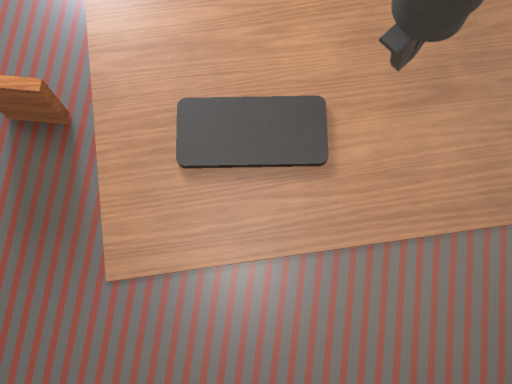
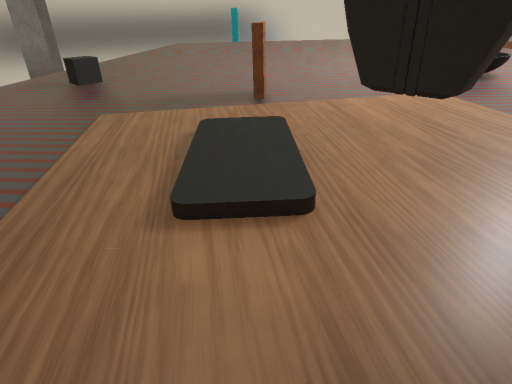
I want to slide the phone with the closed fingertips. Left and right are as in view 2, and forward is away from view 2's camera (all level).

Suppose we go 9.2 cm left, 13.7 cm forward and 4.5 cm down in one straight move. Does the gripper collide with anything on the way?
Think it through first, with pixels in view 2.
Path of the gripper's tip: (412, 92) to (172, 124)
Height above the table: 7.2 cm to 2.7 cm
Nothing is in the way.
Answer: No.
